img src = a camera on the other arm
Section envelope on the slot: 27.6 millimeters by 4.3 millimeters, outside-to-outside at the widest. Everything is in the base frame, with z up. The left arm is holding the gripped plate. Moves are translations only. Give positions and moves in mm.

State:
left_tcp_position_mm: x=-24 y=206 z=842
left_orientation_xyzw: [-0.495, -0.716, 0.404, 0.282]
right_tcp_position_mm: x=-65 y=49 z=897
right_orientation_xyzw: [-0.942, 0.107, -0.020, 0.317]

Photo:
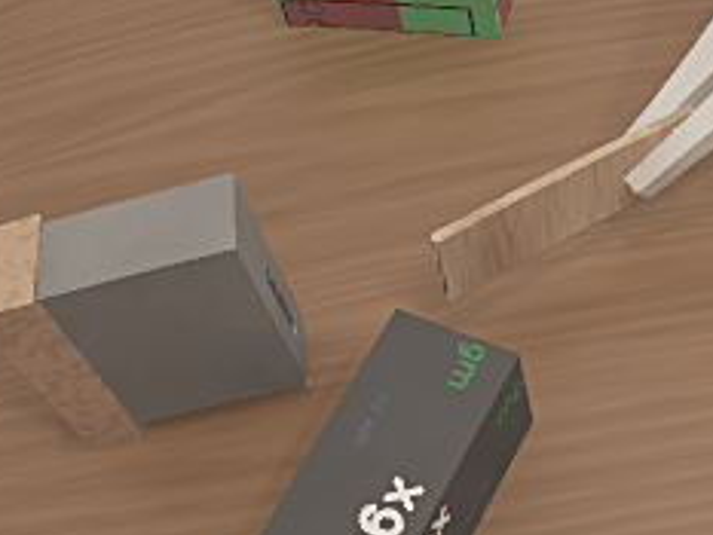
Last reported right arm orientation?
[-0.942, 0.107, -0.020, 0.317]
